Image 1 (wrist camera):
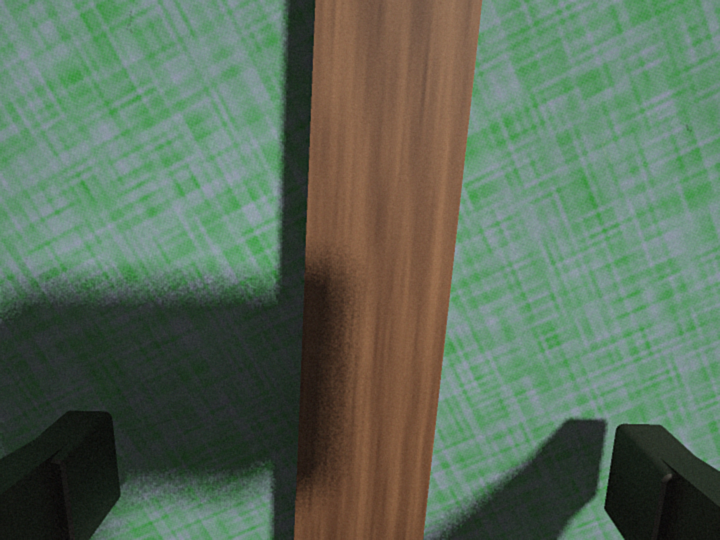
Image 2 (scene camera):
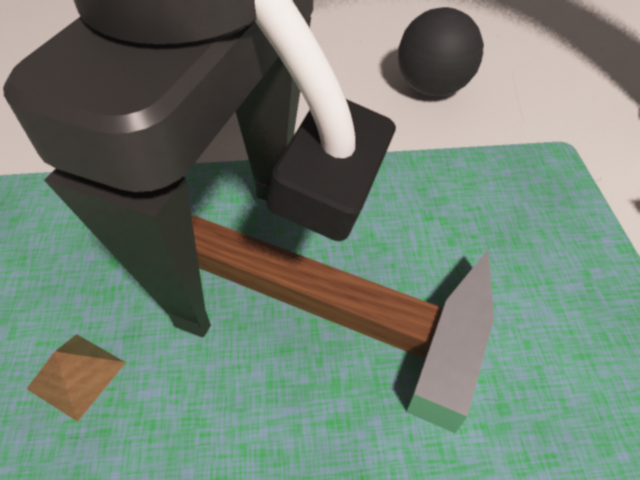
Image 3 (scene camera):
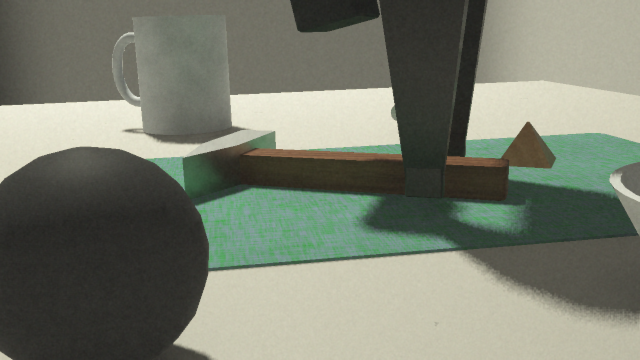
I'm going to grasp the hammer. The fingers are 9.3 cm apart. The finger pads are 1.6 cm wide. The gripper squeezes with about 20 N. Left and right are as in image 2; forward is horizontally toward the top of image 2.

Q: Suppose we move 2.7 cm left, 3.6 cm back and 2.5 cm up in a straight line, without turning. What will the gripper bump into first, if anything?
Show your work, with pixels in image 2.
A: Path of the gripper's tip: [235, 255] to [170, 282]
Height above the table: 1.1 cm to 3.7 cm
Nothing is in the way.
Answer: Nothing
